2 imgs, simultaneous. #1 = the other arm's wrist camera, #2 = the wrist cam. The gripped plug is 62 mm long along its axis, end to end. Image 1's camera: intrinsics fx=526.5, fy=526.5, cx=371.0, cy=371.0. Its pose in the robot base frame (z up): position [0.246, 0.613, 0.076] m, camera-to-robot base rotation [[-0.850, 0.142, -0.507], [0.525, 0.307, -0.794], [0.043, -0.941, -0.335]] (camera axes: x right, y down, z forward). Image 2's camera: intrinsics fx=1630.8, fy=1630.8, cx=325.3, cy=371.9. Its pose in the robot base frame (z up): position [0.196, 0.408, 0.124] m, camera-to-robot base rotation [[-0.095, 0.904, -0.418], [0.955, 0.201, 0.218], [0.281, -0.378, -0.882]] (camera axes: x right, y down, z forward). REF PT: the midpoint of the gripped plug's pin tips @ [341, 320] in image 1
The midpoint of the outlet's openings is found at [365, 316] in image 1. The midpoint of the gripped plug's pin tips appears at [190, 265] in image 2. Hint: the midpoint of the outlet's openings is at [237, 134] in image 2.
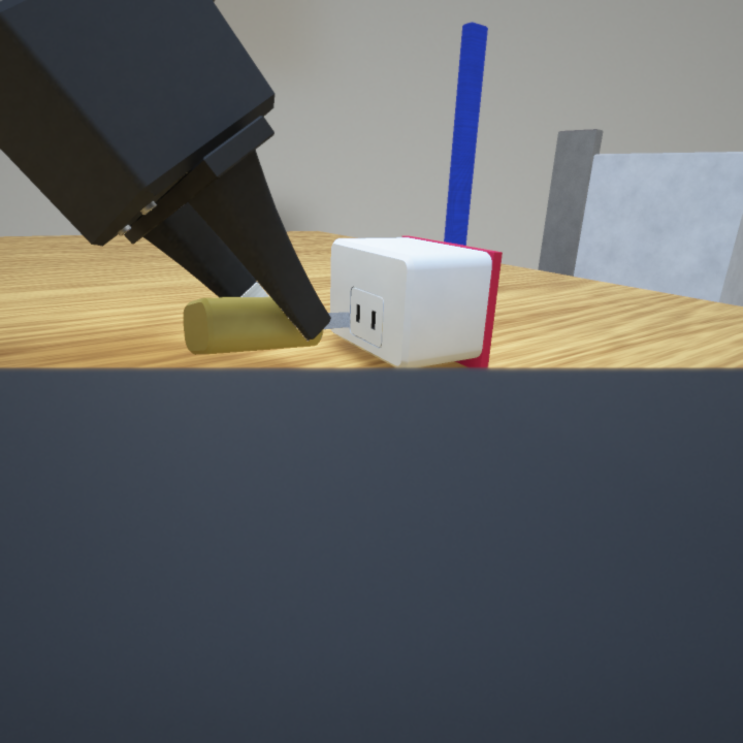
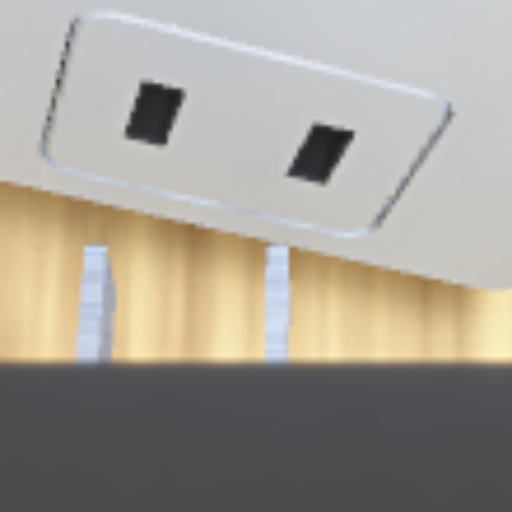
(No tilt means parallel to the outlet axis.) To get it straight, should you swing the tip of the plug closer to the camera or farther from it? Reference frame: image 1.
closer
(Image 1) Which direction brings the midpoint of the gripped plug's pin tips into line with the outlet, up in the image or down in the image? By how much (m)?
Up, 0.0006 m
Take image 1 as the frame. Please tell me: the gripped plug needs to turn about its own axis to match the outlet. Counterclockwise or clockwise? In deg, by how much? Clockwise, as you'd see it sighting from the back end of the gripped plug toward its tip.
Clockwise, 17°
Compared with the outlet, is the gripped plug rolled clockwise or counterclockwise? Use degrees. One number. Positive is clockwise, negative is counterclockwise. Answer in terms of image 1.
-17
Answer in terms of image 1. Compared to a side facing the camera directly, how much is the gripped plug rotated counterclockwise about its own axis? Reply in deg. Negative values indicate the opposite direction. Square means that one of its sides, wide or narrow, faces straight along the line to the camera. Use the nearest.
2
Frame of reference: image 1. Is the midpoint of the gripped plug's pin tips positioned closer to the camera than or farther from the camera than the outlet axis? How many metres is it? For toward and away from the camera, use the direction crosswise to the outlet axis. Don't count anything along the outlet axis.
Farther, 0.0022 m
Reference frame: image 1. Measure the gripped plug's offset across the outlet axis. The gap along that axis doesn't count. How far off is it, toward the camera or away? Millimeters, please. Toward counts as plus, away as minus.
-2.2 mm
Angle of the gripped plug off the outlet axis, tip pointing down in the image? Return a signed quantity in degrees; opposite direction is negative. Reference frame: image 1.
3
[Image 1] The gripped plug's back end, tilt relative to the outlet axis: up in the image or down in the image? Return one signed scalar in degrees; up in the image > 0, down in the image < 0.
3
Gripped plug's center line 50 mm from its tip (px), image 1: [227, 325]
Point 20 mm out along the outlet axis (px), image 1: [323, 321]
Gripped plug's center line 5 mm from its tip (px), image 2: [187, 326]
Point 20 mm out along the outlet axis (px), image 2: [203, 379]
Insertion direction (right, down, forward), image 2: [0.09, -0.90, 0.42]
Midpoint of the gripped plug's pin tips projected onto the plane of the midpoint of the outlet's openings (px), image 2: [209, 137]
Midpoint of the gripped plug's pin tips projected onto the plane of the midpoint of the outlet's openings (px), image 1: [363, 318]
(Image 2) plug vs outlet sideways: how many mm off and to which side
2.1 mm, left
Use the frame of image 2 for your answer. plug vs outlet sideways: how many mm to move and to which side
2.1 mm, right
